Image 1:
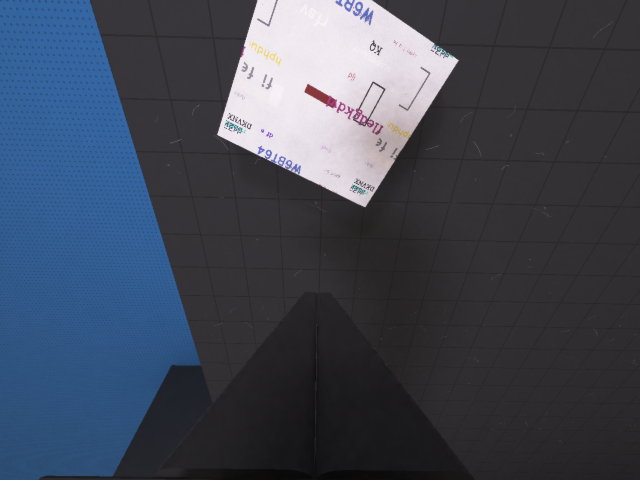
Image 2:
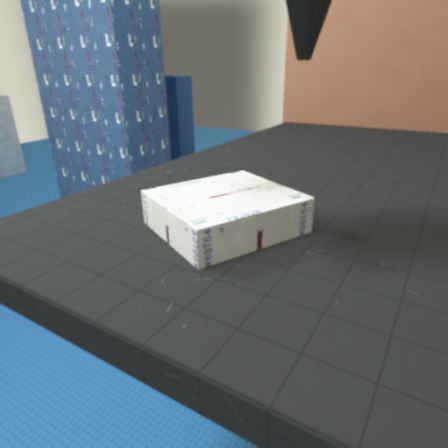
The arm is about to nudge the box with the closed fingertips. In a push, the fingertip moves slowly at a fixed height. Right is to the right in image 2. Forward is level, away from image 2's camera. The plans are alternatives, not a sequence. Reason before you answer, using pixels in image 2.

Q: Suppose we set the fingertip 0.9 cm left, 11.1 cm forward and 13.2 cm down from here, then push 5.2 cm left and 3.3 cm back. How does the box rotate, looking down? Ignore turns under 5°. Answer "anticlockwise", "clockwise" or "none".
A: Center of mass: [224, 210]
Path: [266, 195] to [217, 206]
Looking along the push, its line passes 3.7 cm right of the center of mass.
Pushing on the right turns it counterclockwise.
Answer: anticlockwise

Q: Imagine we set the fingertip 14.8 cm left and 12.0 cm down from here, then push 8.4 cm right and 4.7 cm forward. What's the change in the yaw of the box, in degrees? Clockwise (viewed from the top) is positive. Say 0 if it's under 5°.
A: Center of mass: [224, 210]
Path: [105, 228] to [213, 206]
Looking along the push, its line passes 1.3 cm left of the center of mass.
Pushing on the left turns it clockwise.
Answer: 17
